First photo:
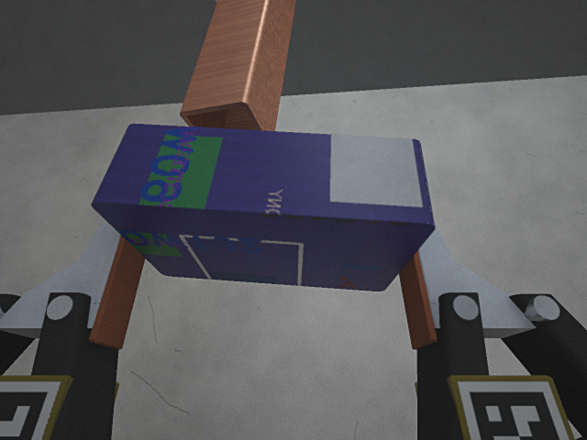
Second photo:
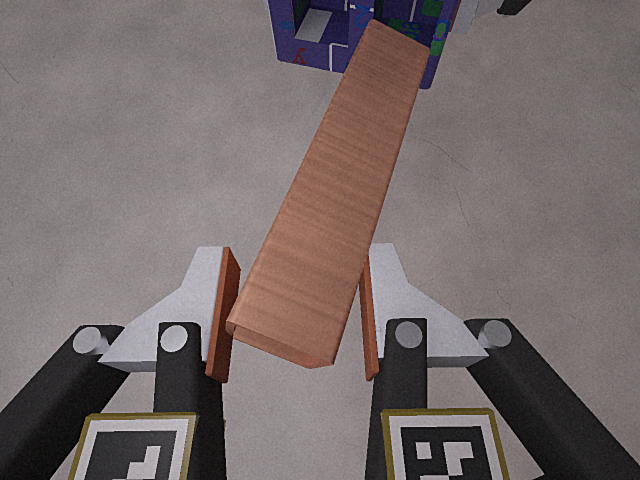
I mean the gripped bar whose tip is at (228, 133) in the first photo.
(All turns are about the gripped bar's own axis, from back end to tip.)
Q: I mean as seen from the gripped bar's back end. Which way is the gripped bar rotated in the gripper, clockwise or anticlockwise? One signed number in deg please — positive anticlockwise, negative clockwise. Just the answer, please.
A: -17
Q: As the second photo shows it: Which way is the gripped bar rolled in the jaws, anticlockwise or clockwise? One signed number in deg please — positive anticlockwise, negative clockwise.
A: -17
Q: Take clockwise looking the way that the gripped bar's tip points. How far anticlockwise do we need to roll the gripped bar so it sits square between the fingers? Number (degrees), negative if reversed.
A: 17
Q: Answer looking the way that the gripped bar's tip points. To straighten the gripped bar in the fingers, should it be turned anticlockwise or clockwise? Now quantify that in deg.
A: Anticlockwise, 17 degrees
